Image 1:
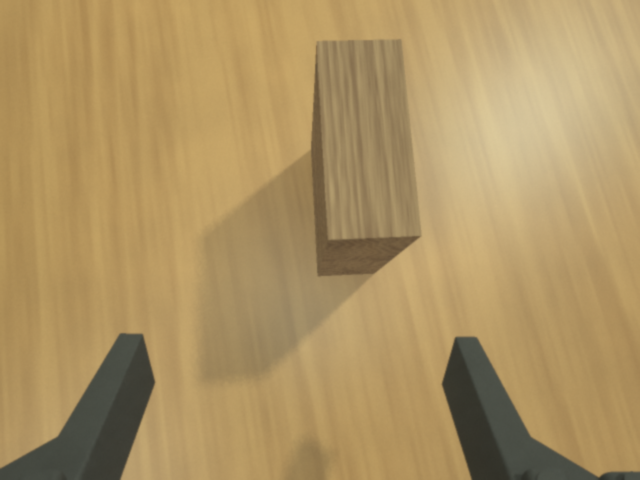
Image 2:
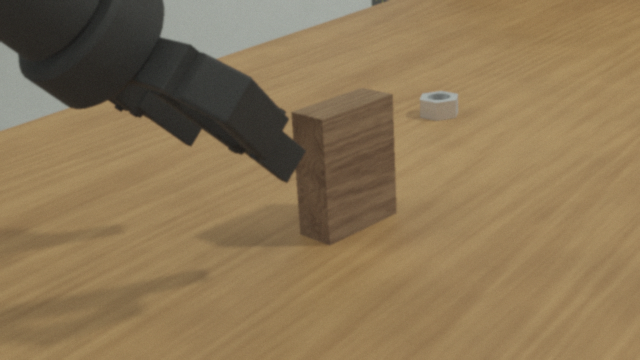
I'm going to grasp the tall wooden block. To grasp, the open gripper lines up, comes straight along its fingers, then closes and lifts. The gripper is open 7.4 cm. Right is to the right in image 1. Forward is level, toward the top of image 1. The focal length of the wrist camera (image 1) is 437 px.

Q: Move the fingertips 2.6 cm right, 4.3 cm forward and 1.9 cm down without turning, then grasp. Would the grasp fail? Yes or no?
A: No

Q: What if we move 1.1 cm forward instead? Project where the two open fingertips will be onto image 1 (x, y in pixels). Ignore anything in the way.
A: (153, 315) and (445, 319)

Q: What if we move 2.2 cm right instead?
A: (240, 359) and (533, 361)

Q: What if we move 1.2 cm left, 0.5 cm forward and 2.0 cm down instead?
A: (132, 336) and (385, 338)

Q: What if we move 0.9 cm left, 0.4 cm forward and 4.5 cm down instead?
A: (167, 338) and (379, 340)

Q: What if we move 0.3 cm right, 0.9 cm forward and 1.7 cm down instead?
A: (184, 322) and (437, 325)

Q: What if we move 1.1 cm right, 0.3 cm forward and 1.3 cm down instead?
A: (207, 346) and (472, 349)

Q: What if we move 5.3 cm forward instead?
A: (165, 155) and (436, 162)
